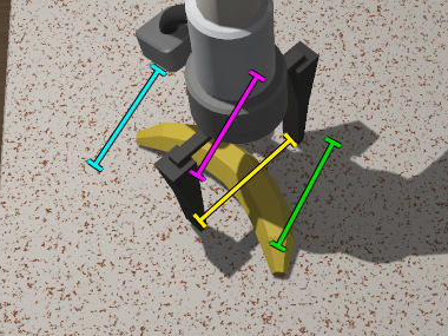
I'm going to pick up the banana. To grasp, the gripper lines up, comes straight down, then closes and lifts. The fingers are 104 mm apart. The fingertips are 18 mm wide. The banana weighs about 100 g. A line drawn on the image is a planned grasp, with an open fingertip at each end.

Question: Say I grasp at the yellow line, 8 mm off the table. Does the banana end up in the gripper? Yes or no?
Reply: Yes
